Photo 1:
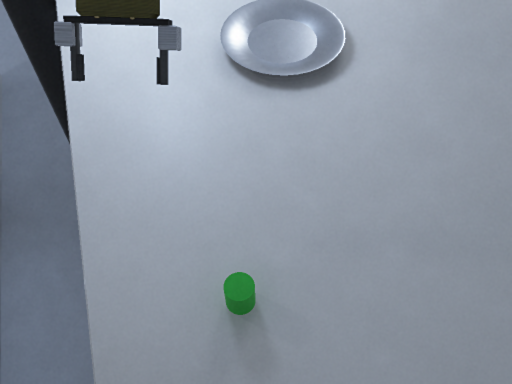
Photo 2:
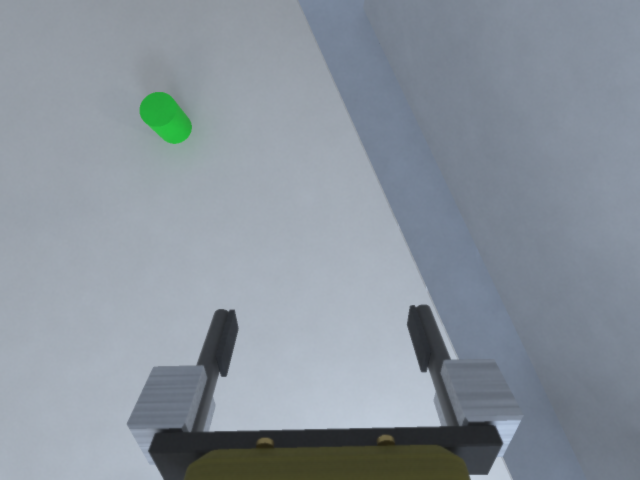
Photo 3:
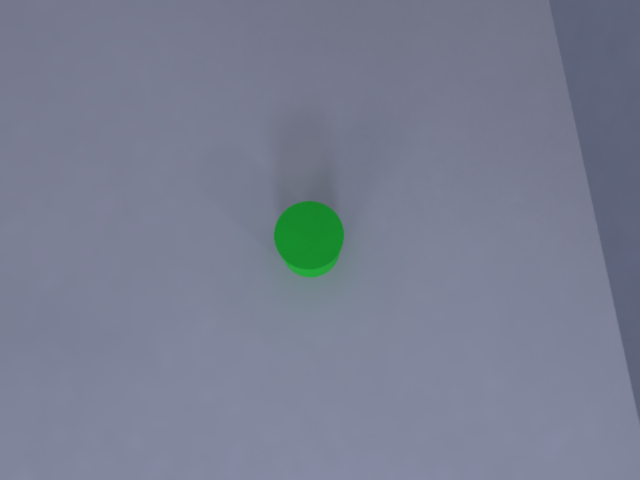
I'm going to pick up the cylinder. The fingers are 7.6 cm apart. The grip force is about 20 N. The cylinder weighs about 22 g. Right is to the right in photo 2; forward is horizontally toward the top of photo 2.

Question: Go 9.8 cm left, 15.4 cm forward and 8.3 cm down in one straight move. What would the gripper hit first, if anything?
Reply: Nothing
